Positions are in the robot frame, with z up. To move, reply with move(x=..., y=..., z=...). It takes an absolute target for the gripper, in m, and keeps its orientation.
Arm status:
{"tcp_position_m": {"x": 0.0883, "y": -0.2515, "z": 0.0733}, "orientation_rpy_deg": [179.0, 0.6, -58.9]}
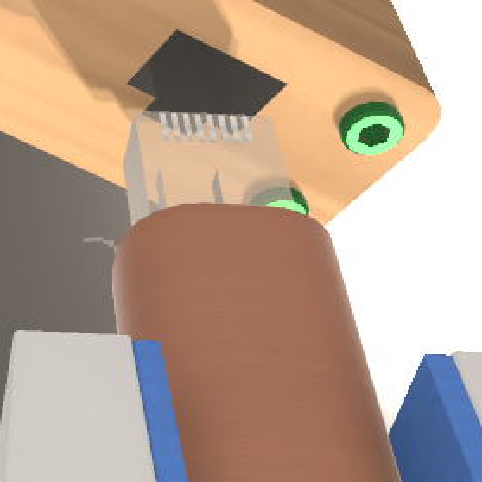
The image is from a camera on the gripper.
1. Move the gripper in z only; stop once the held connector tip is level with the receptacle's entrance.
move(x=0.0883, y=-0.2515, z=0.0690)
